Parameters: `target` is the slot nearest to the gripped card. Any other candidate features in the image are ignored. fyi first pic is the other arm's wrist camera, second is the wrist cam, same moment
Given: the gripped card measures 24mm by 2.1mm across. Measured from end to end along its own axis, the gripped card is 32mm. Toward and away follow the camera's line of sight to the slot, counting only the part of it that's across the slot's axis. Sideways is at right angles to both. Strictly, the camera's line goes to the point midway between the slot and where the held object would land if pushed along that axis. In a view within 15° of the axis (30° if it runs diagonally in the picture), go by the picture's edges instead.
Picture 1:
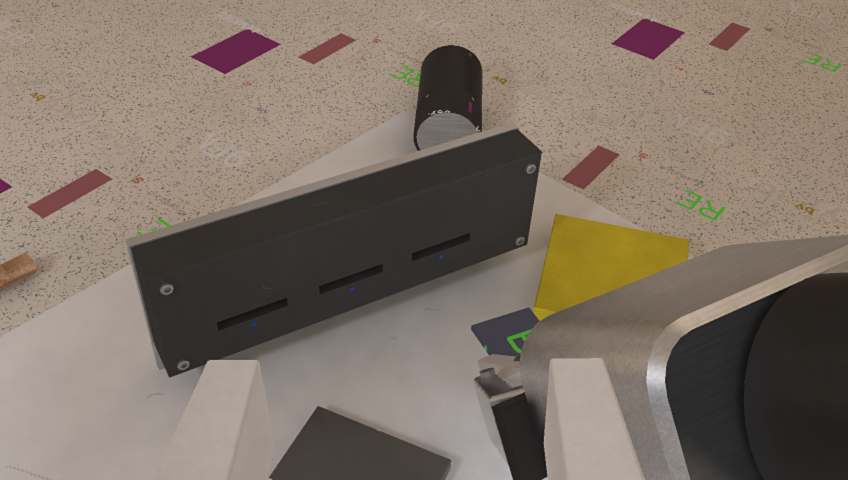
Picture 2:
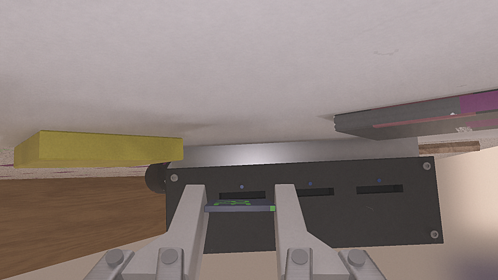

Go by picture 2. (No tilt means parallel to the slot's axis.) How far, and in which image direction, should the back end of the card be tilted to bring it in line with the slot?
3.4° to the left
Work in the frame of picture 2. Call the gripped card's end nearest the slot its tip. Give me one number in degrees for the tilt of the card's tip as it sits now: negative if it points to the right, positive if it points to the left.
+3.4°
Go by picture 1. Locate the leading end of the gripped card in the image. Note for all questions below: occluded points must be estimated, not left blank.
(500, 317)
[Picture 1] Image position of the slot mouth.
(441, 246)
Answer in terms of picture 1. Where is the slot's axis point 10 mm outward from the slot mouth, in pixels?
(454, 262)
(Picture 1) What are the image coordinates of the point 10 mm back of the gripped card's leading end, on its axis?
(514, 336)
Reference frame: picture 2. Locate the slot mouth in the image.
(242, 195)
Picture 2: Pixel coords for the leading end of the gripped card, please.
(239, 201)
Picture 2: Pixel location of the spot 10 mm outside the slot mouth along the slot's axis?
(241, 196)
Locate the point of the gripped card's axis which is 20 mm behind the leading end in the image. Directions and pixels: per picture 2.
(239, 205)
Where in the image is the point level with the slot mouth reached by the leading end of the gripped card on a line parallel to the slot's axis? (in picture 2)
(242, 195)
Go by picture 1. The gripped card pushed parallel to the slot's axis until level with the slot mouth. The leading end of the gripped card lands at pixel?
(440, 247)
